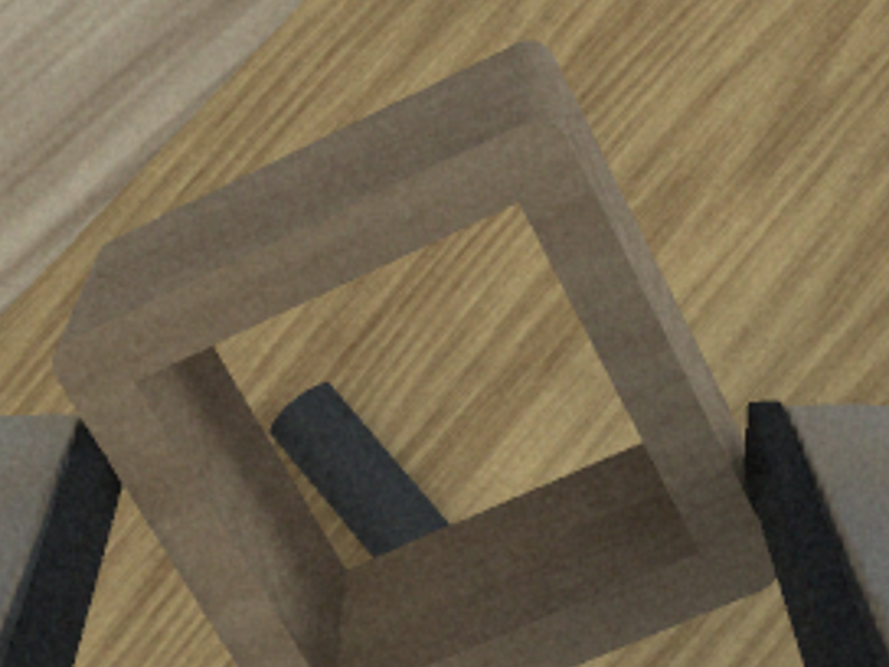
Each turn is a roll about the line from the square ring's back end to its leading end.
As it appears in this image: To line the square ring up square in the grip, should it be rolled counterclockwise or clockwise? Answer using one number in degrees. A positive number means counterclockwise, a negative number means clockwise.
-26
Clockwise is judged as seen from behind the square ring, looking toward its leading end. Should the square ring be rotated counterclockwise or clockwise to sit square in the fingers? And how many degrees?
26 degrees clockwise
